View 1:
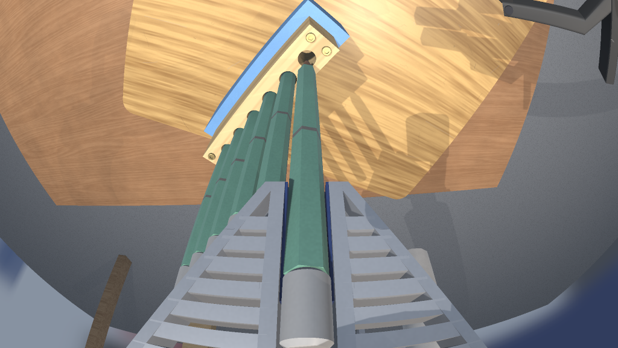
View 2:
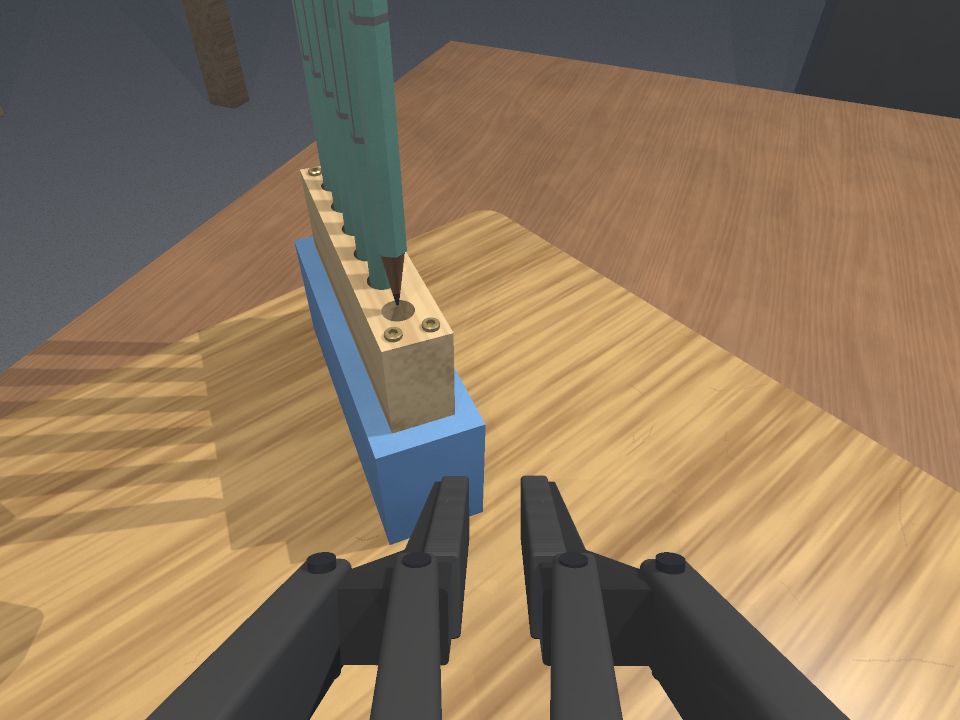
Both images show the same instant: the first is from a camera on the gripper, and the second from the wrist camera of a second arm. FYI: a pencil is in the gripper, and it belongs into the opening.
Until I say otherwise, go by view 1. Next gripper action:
It's lined up and straight, so slide it straight in.
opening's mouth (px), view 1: [306, 58]
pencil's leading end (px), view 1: [306, 60]
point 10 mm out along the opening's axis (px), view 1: [306, 63]
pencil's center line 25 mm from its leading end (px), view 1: [306, 74]
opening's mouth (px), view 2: [398, 310]
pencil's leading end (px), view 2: [397, 304]
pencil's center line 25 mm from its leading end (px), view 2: [390, 238]
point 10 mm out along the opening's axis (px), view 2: [395, 285]
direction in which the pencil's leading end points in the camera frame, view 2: [-0.02, 0.72, 0.70]
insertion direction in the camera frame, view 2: [-0.02, 0.72, 0.70]
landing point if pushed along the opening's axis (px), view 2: [398, 310]
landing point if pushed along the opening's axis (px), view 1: [306, 58]
